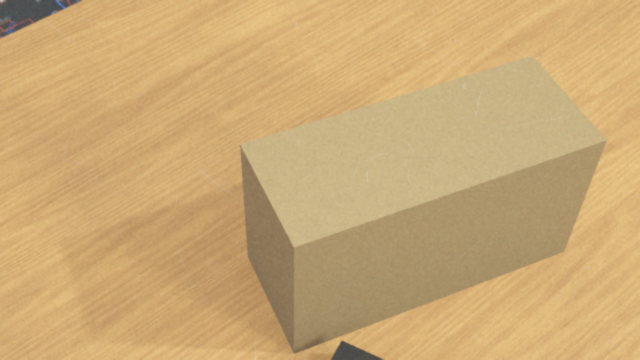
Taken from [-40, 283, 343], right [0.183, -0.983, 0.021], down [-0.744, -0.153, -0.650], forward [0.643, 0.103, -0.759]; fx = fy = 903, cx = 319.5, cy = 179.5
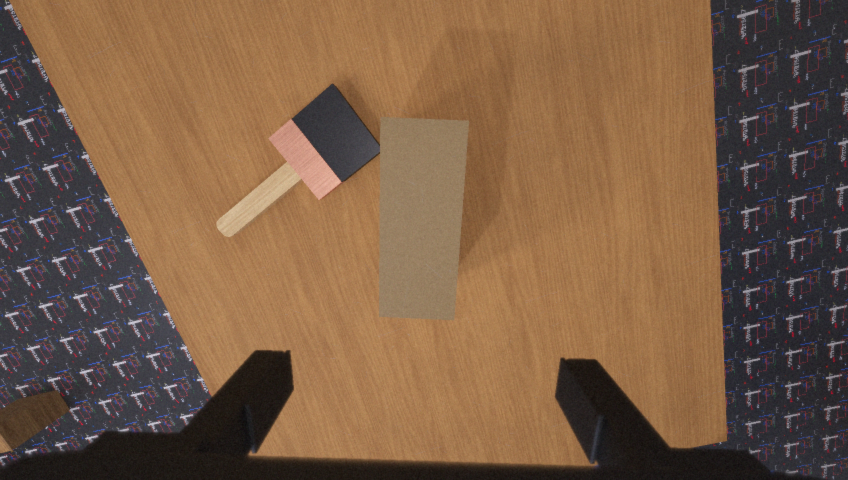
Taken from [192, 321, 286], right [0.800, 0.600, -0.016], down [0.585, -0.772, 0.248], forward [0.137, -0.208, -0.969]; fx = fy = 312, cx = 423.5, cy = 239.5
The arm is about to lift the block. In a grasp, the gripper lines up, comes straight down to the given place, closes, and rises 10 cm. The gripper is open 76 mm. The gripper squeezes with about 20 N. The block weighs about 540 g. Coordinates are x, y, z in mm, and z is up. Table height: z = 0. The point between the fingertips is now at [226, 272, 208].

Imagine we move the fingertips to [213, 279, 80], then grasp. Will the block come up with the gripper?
No

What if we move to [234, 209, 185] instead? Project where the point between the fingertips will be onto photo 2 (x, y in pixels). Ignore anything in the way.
[345, 451]

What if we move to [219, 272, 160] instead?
[412, 290]
